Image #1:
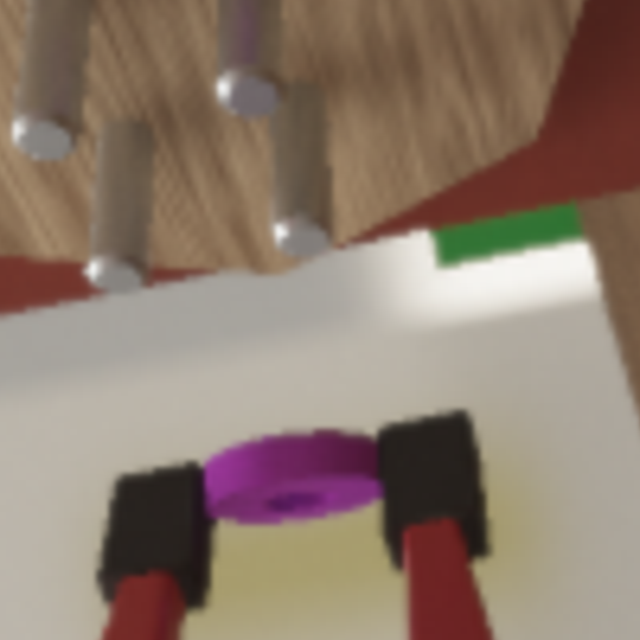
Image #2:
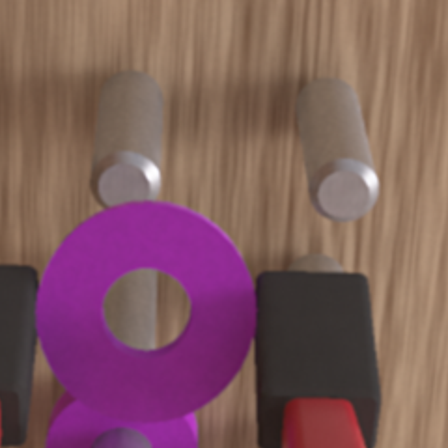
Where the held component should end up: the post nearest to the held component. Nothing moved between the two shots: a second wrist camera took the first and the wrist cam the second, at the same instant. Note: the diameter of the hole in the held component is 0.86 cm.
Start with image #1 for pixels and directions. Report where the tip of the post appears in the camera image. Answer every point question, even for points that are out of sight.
(305, 242)
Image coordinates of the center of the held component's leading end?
(293, 456)
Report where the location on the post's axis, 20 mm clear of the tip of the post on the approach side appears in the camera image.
(311, 361)
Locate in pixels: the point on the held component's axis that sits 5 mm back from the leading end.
(298, 497)
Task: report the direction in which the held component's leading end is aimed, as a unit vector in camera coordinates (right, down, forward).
[-0.13, -0.93, 0.34]
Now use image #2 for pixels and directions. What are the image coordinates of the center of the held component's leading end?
(146, 306)
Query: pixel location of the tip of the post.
(124, 187)
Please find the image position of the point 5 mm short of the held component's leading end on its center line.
(146, 312)
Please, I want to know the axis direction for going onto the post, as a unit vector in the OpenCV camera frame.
[-0.03, -0.38, 0.92]
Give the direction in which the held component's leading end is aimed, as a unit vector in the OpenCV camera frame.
[-0.06, -0.02, 1.00]
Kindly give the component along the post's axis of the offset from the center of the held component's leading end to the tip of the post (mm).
32.1
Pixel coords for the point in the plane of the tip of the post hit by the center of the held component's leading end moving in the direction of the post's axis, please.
(152, 173)
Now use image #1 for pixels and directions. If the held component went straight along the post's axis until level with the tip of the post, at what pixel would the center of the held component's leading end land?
(285, 256)
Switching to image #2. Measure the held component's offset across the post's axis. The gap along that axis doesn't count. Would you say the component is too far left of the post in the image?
No
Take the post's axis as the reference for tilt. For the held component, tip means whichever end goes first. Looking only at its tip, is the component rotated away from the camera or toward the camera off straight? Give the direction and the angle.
Away from the camera, 21°
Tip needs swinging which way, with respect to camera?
Toward the camera.
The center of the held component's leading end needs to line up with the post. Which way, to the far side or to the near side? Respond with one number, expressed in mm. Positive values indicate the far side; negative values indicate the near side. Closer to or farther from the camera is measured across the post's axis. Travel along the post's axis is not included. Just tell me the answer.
+2.0
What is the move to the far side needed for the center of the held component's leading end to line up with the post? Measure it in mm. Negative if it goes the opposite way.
+2.0
